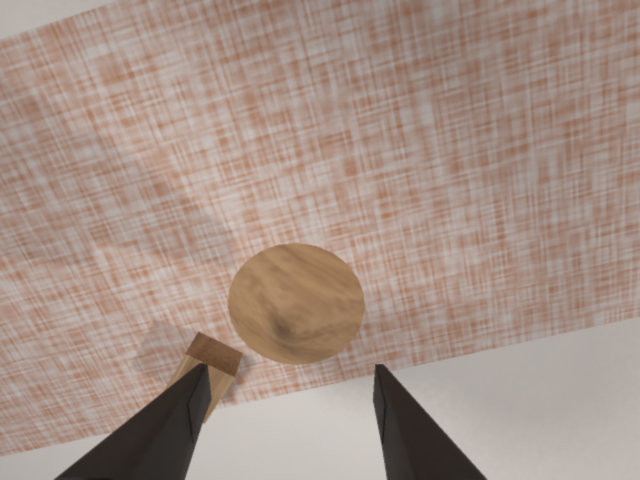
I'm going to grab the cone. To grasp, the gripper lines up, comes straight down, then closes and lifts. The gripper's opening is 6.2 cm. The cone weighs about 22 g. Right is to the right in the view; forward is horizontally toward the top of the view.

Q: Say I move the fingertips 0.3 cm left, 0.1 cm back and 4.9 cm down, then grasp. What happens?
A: It slips out of the fingers as they lift.

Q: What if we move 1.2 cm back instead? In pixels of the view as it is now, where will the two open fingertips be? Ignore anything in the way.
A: [213, 407] and [372, 408]

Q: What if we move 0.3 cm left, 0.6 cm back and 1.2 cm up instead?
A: [193, 417] and [369, 418]
